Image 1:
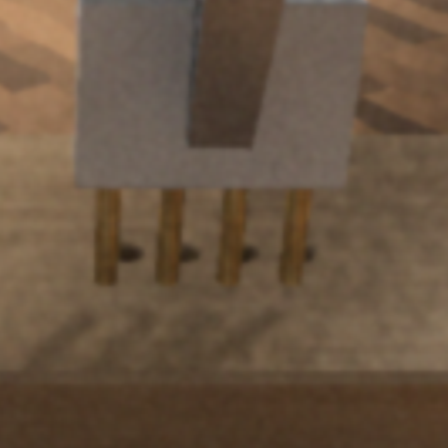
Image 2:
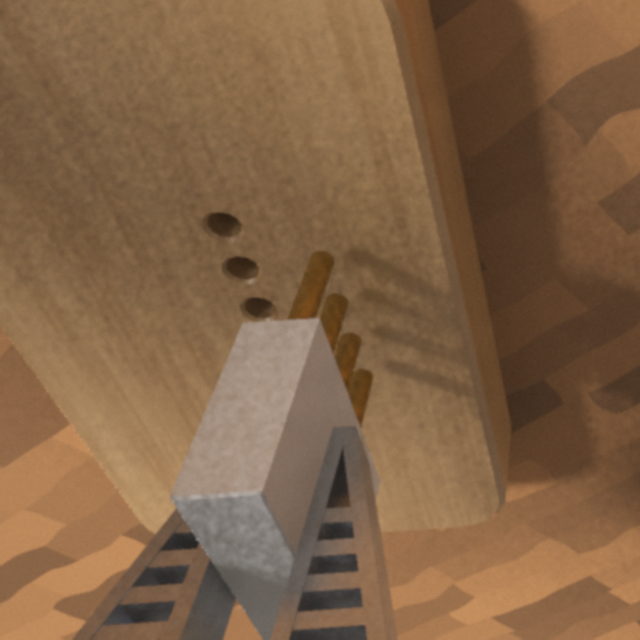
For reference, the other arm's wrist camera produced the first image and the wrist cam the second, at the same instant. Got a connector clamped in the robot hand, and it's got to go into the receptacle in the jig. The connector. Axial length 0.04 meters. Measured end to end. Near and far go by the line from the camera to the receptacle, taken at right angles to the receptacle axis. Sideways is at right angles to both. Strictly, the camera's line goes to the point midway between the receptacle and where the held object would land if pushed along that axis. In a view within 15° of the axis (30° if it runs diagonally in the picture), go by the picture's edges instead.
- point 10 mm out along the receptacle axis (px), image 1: (217, 189)
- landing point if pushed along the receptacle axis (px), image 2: (349, 303)
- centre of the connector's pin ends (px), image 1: (197, 280)
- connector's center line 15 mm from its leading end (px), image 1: (205, 178)
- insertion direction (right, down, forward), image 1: [0.01, 0.85, 0.52]
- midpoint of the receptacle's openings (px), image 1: (211, 252)
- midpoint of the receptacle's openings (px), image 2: (250, 290)

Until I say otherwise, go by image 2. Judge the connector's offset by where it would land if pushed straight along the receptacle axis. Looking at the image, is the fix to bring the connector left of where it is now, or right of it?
The fix is to bring it left.

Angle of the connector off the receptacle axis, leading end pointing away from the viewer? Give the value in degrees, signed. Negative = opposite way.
0
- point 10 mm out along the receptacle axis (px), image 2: (229, 341)
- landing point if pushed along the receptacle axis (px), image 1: (195, 303)
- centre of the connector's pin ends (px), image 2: (344, 321)
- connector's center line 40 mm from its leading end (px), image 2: (266, 581)
